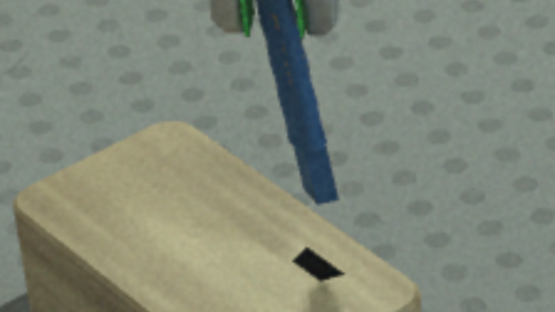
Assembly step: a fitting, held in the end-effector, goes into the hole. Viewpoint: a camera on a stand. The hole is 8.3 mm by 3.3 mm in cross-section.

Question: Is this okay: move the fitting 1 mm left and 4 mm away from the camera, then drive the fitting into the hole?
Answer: No. That move goes the wrong way. Swing the fitting's upper end 8.5 degrees right and 11.1 degrees towards the camera, pivoting on its bottom. Twist it 18.0 degrees counterclockwise, as seen from its upper end. Shift the fitting 1 mm left and 4 mm towards the camera. Then push it straight in.

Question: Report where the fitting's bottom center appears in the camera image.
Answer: [320, 194]

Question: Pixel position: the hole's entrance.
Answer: [315, 265]

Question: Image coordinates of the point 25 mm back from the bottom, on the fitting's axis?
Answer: [280, 25]

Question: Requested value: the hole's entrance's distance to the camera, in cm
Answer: 36.4 cm

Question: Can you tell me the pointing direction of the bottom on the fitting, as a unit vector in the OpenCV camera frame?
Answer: [0.22, 0.83, 0.52]

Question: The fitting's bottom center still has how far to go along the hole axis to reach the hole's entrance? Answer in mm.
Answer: 9 mm

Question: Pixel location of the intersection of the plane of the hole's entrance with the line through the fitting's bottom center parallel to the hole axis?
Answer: [324, 248]
